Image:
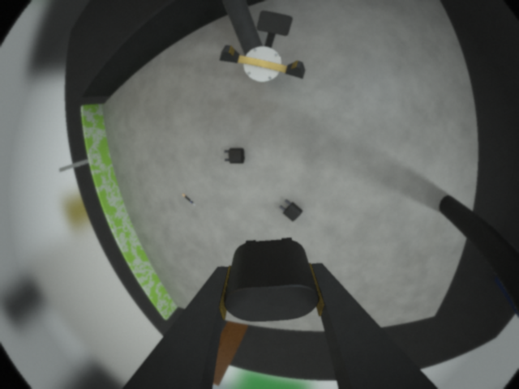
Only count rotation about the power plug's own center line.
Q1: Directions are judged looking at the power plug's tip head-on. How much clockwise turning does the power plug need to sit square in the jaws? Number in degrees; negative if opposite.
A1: -2.7
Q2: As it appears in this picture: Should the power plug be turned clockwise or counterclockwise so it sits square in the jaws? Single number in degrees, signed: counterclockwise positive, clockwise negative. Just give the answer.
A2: -2.7
